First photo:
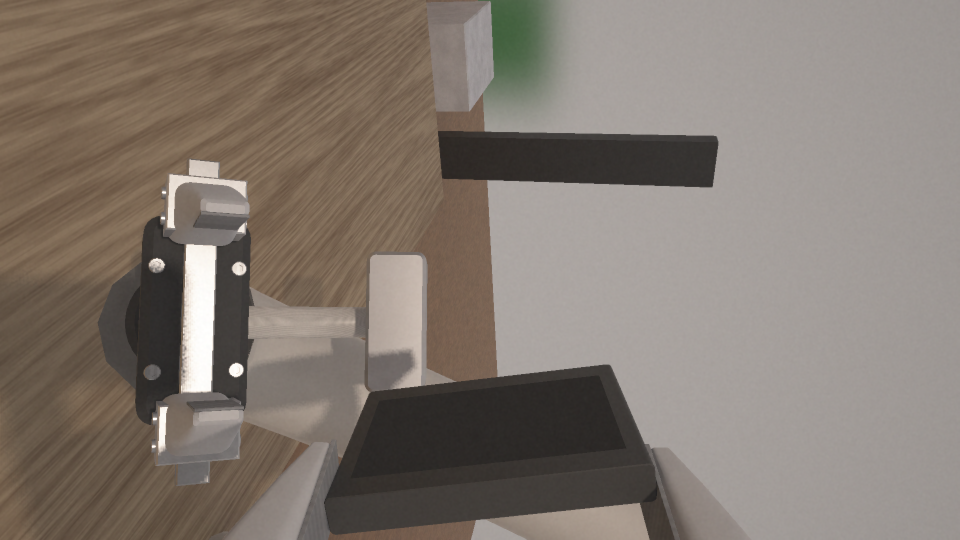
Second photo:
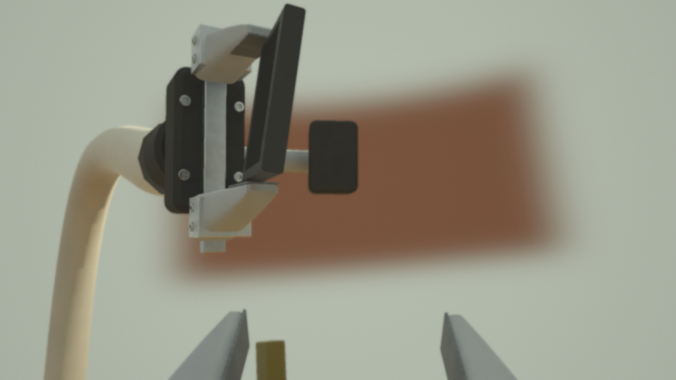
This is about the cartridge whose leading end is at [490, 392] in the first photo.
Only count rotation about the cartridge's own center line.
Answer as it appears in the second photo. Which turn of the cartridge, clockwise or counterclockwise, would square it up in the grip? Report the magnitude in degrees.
8° counterclockwise
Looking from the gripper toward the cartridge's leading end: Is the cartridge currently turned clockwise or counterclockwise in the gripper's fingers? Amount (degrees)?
8° counterclockwise
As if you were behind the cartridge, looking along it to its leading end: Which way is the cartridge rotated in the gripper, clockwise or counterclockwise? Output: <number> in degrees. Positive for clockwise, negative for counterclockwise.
-8
